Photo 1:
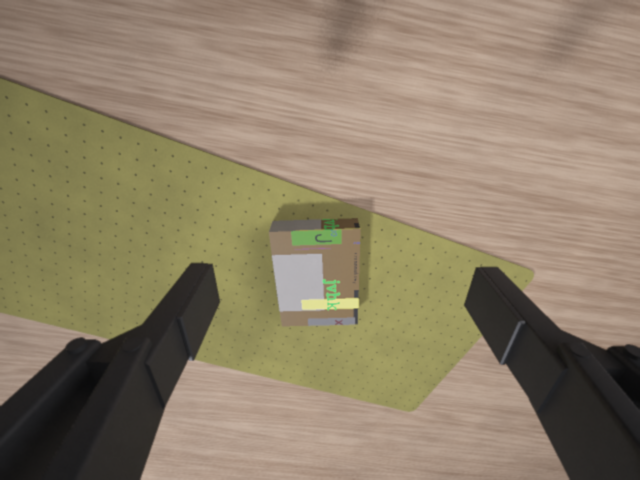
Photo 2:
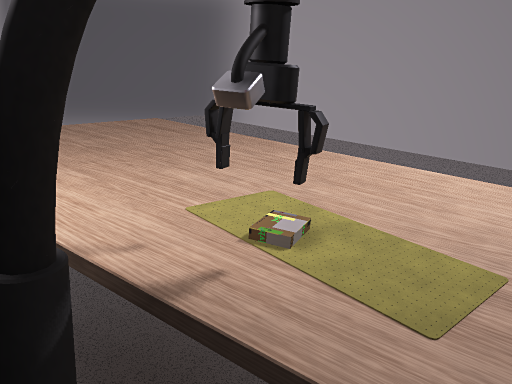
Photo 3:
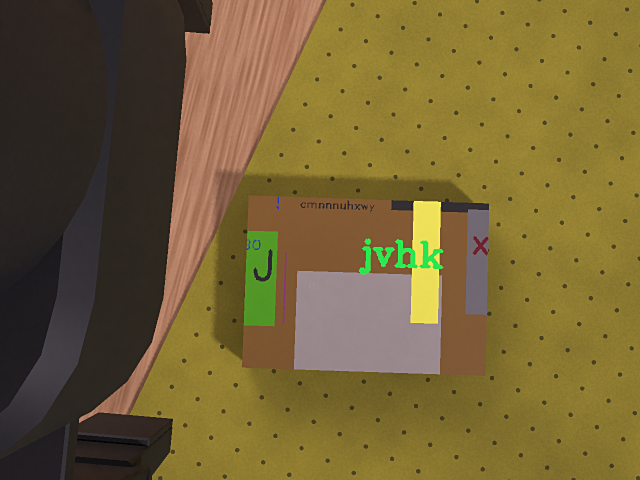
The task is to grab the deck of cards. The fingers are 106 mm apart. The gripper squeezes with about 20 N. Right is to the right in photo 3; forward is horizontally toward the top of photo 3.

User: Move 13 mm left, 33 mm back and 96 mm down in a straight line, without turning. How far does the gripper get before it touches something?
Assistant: All the way
